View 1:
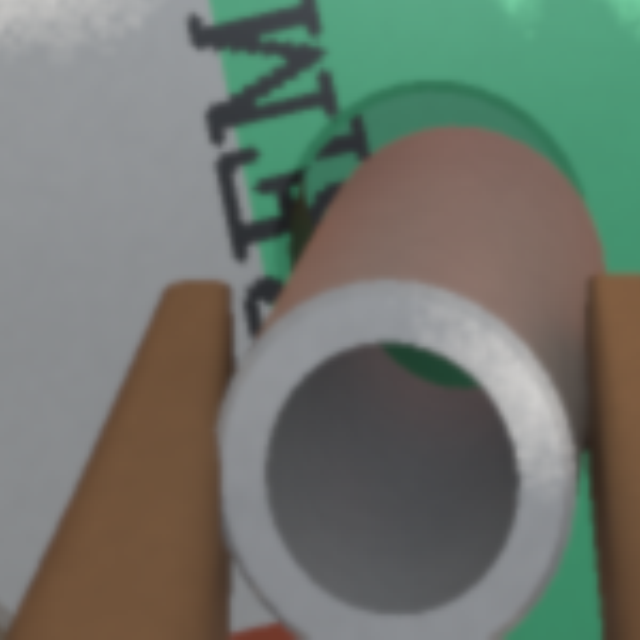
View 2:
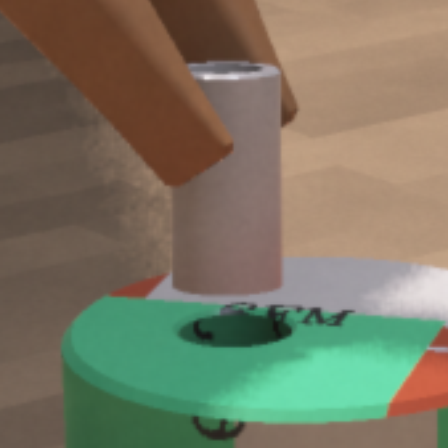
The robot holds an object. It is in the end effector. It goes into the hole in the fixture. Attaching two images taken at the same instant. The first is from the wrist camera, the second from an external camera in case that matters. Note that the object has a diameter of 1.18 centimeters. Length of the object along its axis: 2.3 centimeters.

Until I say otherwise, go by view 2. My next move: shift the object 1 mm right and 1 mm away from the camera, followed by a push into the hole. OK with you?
No. Swing the object's tail end 7° towards the camera, pivoting on its leading end. Then make that move, and push it straight in.
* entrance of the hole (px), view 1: [434, 248]
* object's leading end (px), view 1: [459, 279]
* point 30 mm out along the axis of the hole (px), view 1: [438, 447]
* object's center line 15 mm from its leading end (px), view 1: [419, 397]
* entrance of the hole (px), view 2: [235, 327]
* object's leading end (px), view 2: [227, 285]
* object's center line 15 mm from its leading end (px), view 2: [225, 146]
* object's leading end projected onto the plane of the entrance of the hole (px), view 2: [228, 329]
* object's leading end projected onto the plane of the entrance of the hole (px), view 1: [458, 253]

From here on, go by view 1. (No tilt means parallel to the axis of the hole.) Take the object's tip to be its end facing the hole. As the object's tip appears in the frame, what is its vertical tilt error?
Tip tilted up

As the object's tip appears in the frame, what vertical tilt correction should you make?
Tip tilted down

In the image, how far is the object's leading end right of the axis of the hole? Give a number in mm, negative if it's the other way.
1
